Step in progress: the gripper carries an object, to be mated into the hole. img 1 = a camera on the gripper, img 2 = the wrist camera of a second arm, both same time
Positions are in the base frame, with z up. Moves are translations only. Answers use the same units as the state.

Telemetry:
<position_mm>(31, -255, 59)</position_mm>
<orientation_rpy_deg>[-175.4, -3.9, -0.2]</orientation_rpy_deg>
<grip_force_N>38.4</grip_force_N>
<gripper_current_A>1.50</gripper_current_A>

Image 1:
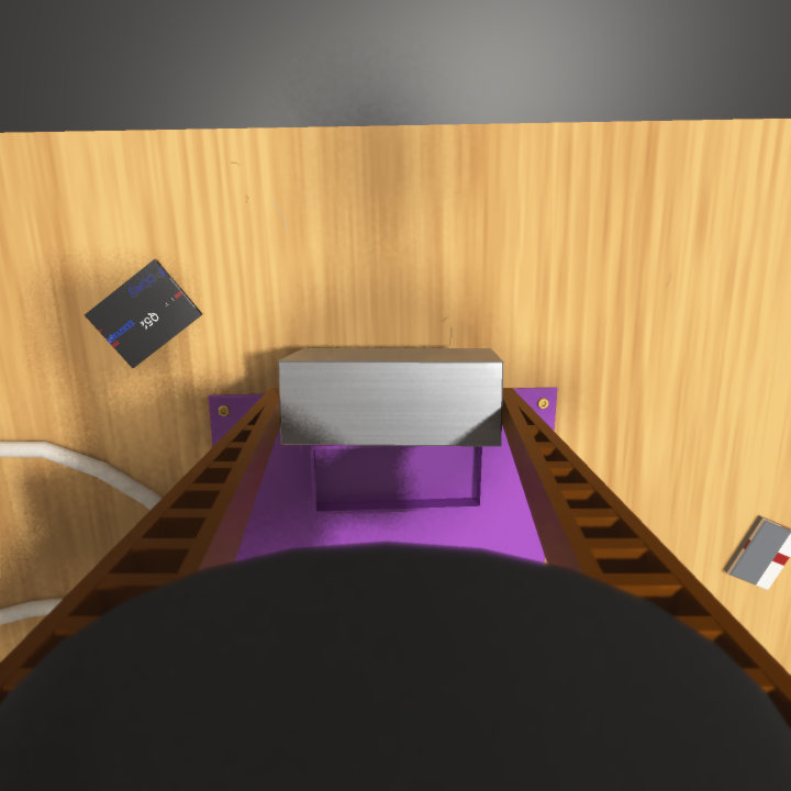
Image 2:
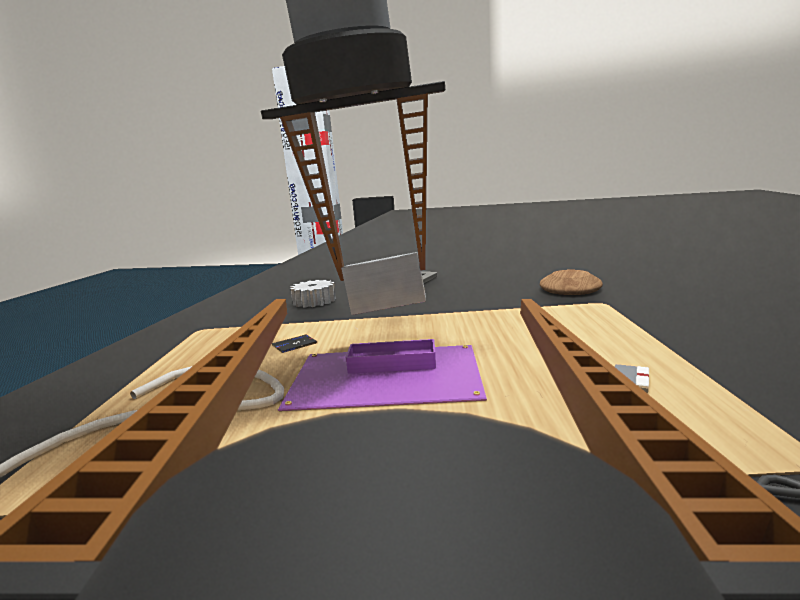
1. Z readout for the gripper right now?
59 mm
